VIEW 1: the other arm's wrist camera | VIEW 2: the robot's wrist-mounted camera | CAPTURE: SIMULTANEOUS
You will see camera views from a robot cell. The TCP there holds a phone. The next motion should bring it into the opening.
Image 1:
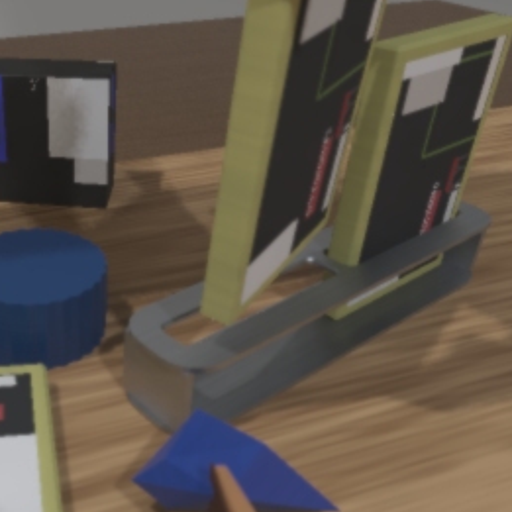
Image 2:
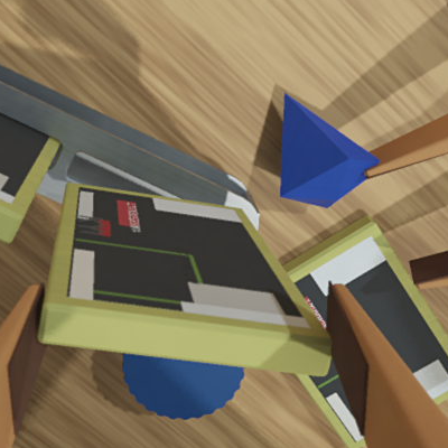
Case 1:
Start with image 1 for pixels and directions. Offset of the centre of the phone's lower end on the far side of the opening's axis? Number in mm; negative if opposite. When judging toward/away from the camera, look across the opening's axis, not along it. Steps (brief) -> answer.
Image 1: leading end at (268, 266), opening at (254, 297)
Image 2: leading end at (154, 206), opening at (150, 201)
Let g be the gap along the axis, d the offset away from image 1's camera, and s the offset to the right in image 1
s ≈ 2.4 mm
In image 1 it looks 9.9 mm out along the axis: 0.84 g + 0.54 d = 9.9
In image 2 it looks 1.2 mm across the axis (right is positive): -0.98 d - 0.18 s = 1.2
Solving: g = 12.9 mm, d = -1.7 mm
So: -1.7
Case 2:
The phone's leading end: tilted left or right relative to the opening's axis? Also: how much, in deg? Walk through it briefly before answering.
Leading end at (268, 266)
50 mm back along its center line: (302, 109)
If it were straight, that would be at (294, 103)
The difference has a component of 8.4 px right
At about 4.02 px/mm, that's 8.4 / 4.02 = 2.1 mm
Its back end leans asin(2.1 / 50) = 2° that way, so its leading end points left
So: Left, 2°
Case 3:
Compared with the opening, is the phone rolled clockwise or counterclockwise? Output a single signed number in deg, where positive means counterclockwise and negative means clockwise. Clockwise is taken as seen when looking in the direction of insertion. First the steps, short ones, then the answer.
Across its leading end, its midline runs from (257, 262) to (279, 270)
Matched to the opening, that would run from (259, 260) to (277, 272)
So it's rolled about 16° counterclockwise
So: 16
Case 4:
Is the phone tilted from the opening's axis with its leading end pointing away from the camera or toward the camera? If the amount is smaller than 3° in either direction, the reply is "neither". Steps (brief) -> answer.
If it were straight, the phone would be seen about 60° from end-on
It's seen about 55° from end-on
Its back end leans 60 - 55 = 5° toward the camera, so its leading end points away from the camera
So: Away
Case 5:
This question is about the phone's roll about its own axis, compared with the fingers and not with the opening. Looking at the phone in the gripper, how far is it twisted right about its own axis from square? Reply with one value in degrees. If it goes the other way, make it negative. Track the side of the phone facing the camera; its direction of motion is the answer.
-12
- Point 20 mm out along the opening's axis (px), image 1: (263, 241)
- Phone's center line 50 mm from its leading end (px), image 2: (168, 260)
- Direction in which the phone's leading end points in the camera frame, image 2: [-0.09, -0.17, 0.98]
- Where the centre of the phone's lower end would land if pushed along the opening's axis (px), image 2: (153, 194)
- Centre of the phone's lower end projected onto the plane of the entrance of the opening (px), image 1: (262, 301)
